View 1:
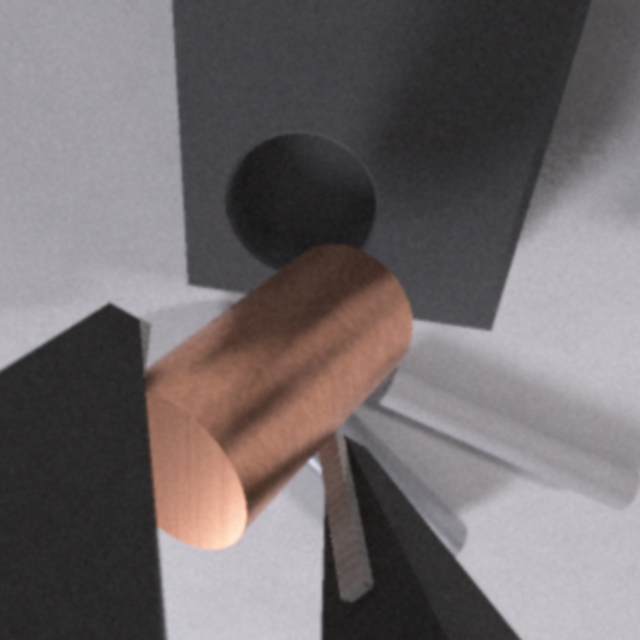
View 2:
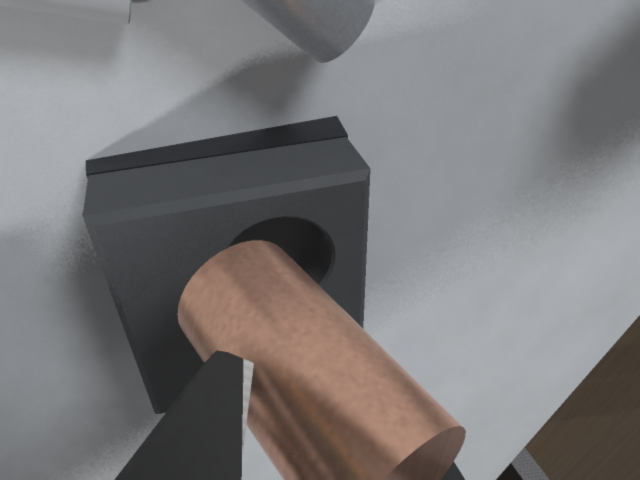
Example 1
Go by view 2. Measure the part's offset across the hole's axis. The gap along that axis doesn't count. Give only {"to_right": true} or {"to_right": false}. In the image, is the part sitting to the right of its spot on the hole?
{"to_right": false}
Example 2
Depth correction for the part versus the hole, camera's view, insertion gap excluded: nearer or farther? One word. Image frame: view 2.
farther
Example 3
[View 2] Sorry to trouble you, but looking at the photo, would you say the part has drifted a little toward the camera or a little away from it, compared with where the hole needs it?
toward
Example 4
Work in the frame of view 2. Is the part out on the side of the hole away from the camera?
No
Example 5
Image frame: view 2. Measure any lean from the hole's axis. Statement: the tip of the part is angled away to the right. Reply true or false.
false
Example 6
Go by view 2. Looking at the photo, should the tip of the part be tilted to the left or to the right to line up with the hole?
To the right.
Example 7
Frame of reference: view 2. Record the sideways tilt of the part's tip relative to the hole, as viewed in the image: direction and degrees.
Left, 20°
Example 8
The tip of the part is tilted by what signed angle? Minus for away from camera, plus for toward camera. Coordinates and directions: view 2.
+7°
